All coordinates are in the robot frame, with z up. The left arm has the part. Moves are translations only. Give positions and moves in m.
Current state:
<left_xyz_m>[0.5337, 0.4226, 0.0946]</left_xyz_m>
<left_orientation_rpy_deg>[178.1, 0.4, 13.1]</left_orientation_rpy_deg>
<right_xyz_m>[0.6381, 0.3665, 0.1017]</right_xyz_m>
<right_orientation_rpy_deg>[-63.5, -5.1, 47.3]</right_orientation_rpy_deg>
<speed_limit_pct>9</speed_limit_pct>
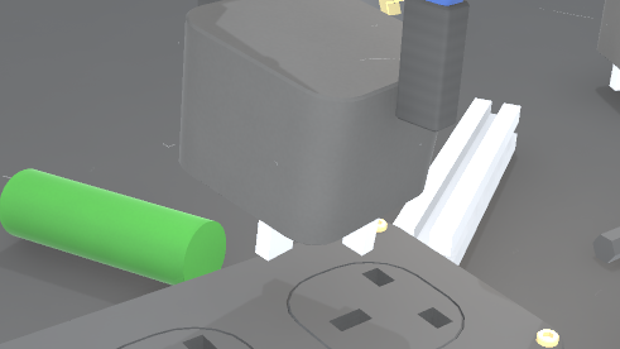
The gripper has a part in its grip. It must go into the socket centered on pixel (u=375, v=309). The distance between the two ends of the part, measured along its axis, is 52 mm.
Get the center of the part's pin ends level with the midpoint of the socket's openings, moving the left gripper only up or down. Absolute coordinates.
[0.5337, 0.4226, 0.0801]
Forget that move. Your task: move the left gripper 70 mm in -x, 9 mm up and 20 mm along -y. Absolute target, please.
[0.4637, 0.4026, 0.1036]
